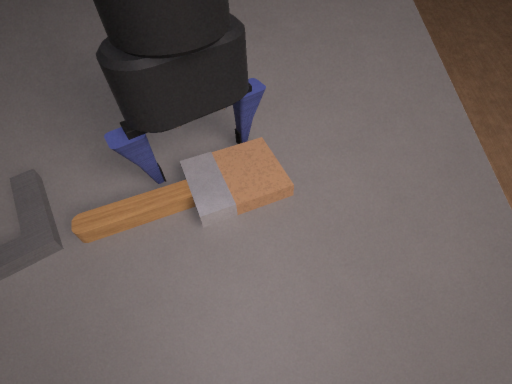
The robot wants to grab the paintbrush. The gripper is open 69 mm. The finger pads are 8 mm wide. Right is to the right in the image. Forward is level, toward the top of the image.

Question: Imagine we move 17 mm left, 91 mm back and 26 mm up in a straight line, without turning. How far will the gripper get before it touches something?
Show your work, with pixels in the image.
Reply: Path of the gripper's tip: (203, 160) to (148, 239)
Height above the table: 3 mm to 29 mm
After 7 mm, a finger hits the paintbrush at (239, 144).
Answer: About 7 mm
